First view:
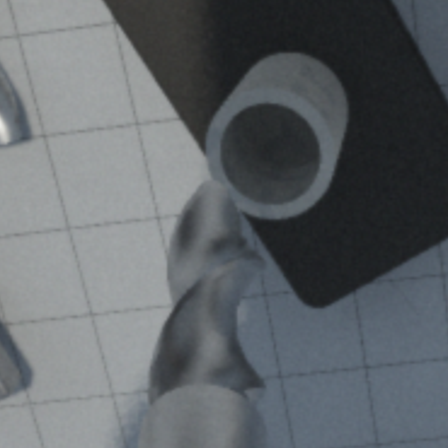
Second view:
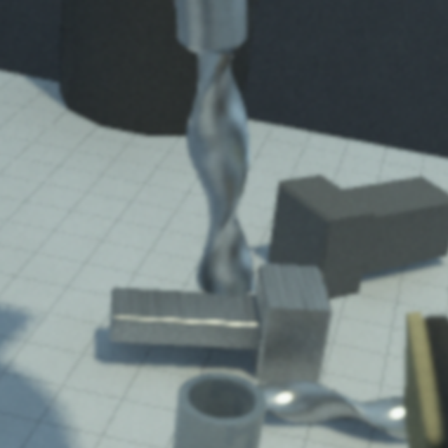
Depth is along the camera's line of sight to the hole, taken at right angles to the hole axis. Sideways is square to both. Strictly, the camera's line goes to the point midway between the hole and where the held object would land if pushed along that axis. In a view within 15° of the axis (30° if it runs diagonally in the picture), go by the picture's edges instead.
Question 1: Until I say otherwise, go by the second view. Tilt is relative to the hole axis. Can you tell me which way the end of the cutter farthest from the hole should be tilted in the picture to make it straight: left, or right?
Right

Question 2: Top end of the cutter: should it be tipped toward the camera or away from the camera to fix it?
away

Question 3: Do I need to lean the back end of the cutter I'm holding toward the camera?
No.

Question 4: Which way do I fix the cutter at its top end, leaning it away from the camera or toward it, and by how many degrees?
Away from the camera, 4°

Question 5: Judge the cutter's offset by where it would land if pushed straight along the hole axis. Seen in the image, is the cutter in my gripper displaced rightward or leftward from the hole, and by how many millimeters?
Leftward, 2.0 mm

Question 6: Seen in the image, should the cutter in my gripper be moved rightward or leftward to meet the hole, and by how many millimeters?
Rightward, 2.0 mm

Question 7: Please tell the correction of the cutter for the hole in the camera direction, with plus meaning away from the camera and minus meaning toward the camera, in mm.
-4.7 mm

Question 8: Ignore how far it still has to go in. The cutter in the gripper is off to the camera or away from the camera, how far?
Away from the camera, 4.7 mm.
